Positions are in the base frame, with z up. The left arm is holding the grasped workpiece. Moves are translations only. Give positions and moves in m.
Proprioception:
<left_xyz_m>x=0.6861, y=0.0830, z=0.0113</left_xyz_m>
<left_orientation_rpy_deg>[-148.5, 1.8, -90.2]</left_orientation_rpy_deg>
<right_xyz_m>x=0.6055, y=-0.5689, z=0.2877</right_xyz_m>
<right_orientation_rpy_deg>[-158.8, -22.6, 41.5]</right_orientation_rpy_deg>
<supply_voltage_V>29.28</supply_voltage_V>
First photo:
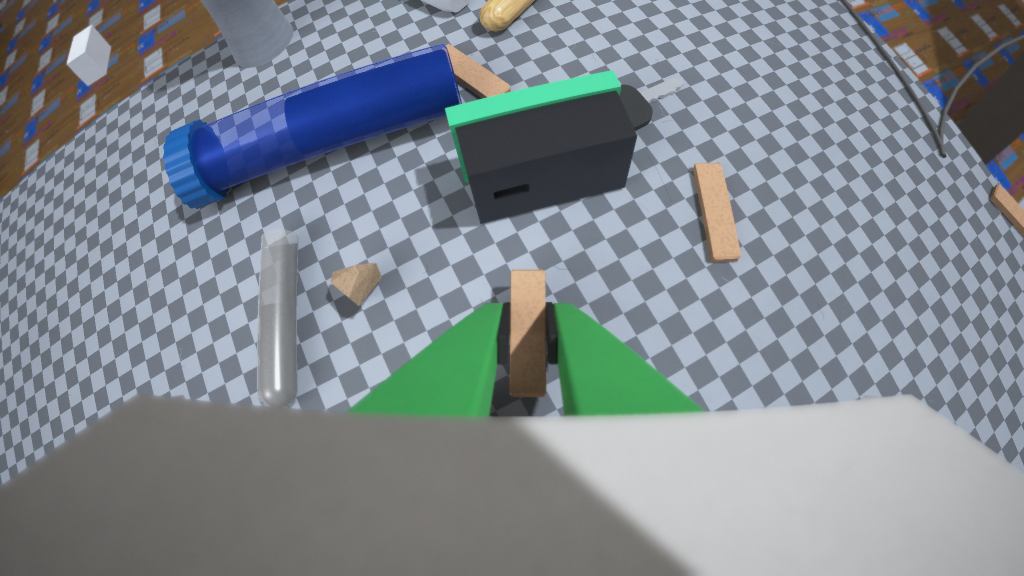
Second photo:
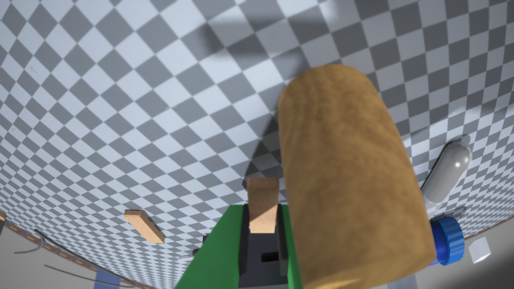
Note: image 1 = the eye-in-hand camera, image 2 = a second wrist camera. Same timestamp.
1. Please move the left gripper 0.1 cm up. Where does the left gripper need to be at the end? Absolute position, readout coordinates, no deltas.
x=0.6861, y=0.0830, z=0.0123
